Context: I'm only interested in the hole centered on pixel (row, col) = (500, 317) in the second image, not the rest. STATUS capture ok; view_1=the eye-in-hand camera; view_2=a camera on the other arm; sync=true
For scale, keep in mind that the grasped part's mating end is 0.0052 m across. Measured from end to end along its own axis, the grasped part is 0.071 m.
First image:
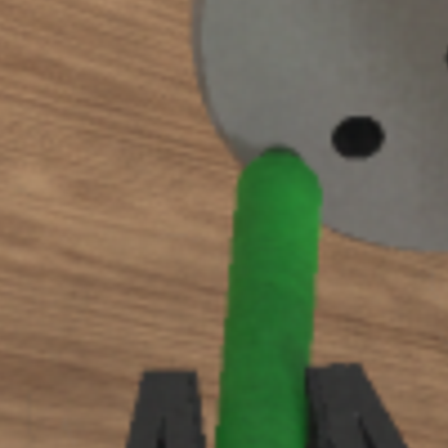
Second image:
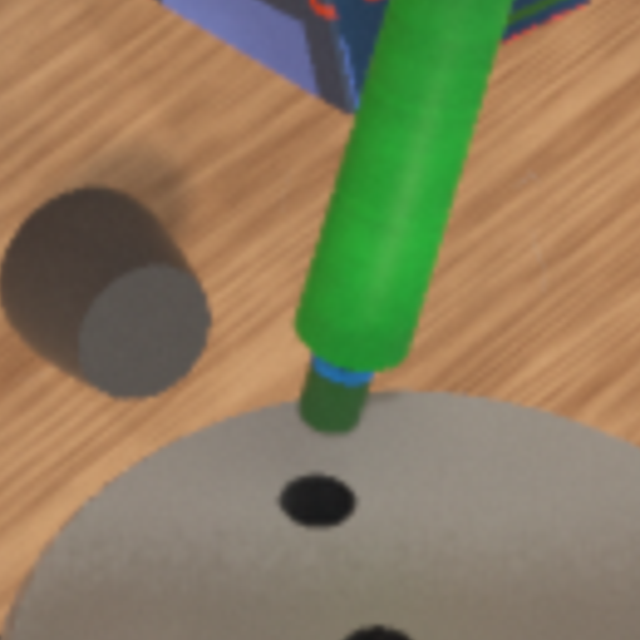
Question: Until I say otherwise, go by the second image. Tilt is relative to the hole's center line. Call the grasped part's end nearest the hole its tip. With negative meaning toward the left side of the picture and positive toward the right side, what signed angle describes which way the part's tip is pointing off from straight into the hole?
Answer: -12.1°
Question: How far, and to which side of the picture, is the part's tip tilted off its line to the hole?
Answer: 12.1° to the left
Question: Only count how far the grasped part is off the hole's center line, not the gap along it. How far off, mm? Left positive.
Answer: -0.7 mm
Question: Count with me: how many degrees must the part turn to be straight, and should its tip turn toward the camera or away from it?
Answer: 1.9 degrees, away from the camera.
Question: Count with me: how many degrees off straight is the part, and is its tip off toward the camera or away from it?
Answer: 1.9 degrees, toward the camera.
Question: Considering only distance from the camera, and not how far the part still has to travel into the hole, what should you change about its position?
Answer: Move it closer to the camera
